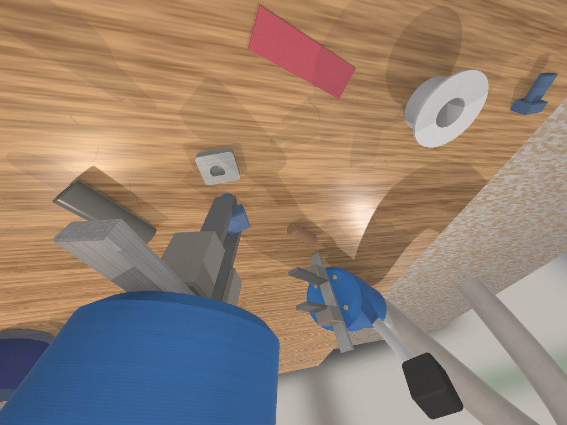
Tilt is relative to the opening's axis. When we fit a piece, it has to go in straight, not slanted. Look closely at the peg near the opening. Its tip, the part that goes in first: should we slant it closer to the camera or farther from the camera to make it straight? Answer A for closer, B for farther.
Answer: A
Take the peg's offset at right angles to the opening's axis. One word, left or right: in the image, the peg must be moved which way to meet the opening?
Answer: left
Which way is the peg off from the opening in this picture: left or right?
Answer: right
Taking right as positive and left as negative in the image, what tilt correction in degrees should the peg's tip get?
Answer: 13°
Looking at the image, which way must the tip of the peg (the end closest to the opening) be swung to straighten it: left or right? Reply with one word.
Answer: right
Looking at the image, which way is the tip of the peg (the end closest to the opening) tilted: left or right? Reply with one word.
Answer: left
